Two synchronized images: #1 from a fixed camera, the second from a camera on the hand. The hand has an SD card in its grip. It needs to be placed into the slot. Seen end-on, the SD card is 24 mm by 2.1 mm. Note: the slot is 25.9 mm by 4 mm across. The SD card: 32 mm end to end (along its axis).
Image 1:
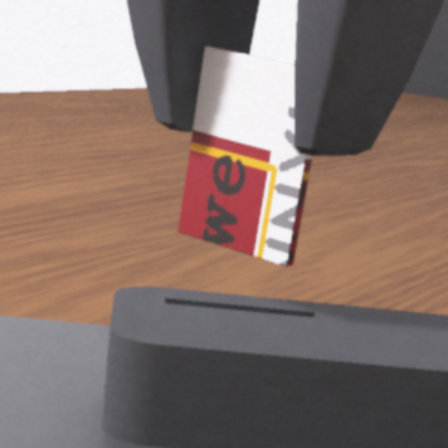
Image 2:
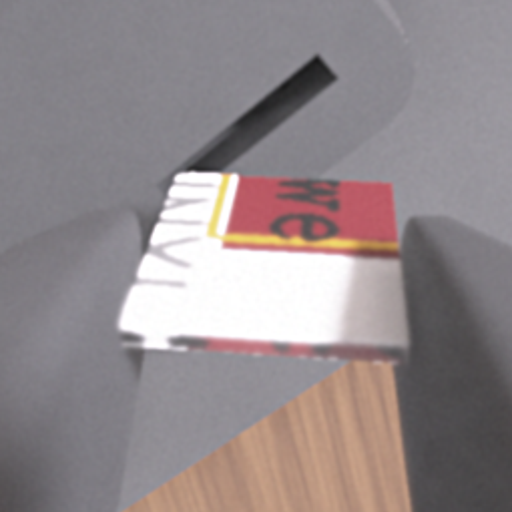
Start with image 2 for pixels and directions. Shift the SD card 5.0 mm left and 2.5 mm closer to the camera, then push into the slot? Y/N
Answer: No. Tilt the SD card's back end 3° right, pivoting on its leading end. Turn it 41° counterclockwise, as seen from its back end. Then make that move, and guide it straight in.
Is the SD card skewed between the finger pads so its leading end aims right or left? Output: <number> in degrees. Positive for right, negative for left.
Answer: 4
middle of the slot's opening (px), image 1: (240,307)
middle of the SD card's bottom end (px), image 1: (234,248)
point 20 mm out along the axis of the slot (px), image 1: (253,190)
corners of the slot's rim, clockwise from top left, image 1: (164,298), (314,312), (316,317), (164,303)
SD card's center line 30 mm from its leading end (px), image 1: (262,71)
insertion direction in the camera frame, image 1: [-0.11, 0.95, 0.31]
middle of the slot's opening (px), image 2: (244,133)
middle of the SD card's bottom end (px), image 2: (283,185)
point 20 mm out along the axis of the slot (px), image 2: (234,202)
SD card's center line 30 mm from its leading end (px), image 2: (262,332)
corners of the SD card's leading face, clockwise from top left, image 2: (178,172), (392,181), (390,199), (178,189)
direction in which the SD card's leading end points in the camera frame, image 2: [0.14, -0.46, 0.88]
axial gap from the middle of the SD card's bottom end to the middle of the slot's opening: 9.0 mm
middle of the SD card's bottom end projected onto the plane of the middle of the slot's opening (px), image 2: (284,156)
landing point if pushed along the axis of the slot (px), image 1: (228,299)
